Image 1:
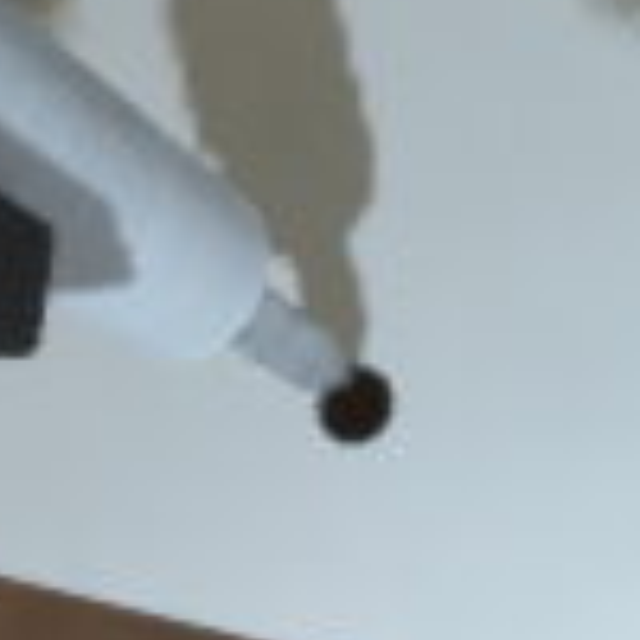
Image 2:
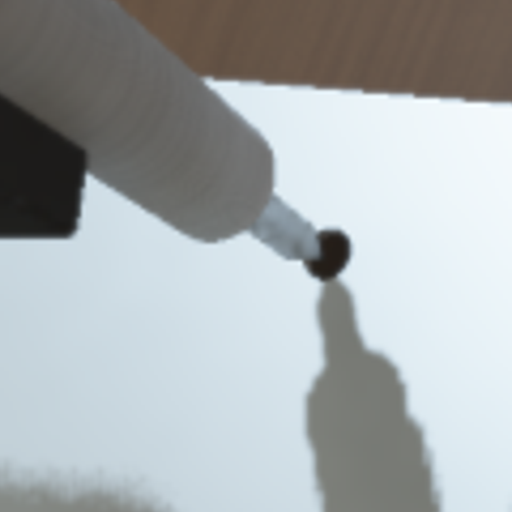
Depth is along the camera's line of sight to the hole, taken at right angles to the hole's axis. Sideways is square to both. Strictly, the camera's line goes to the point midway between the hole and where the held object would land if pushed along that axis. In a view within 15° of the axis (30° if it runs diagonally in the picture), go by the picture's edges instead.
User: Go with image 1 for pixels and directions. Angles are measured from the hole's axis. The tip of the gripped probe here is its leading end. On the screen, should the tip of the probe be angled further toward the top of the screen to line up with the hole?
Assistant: Yes

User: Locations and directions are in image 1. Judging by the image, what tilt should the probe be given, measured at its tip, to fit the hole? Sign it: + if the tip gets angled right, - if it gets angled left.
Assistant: -6°

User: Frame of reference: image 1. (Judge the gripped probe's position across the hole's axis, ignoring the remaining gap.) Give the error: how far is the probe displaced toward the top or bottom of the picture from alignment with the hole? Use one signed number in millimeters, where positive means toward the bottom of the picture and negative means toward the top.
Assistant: -1 mm

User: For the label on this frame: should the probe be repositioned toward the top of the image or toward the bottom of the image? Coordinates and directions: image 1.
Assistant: Bottom

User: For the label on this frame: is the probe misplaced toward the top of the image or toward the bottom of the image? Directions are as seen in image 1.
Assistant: Top
